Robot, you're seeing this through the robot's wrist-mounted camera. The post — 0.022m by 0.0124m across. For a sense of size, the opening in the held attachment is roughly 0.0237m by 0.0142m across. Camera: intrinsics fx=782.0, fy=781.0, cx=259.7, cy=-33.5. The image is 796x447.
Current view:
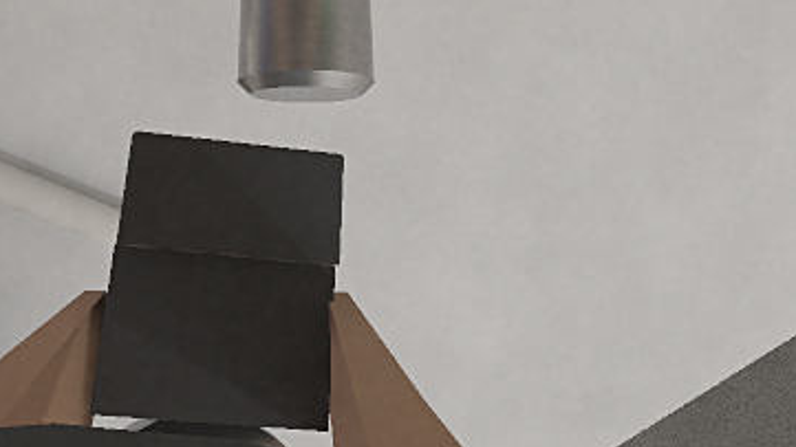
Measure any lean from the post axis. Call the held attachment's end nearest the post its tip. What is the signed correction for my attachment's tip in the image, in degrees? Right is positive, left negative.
-3.4°

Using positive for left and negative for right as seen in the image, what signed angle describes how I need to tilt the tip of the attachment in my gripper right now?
3.4°

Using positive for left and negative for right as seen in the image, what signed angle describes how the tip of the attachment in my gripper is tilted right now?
-3.4°

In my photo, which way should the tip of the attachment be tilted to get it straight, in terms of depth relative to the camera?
Away from the camera

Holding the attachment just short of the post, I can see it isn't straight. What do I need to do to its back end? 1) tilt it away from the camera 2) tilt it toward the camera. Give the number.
2

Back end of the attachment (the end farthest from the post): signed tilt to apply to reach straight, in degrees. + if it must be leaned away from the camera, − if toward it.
-3.8°

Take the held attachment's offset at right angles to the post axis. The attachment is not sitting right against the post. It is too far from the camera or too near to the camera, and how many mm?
Too near to the camera, by 11 mm.

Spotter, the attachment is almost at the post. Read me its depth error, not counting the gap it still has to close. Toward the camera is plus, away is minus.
+11 mm

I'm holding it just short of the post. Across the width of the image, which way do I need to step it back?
To the right.
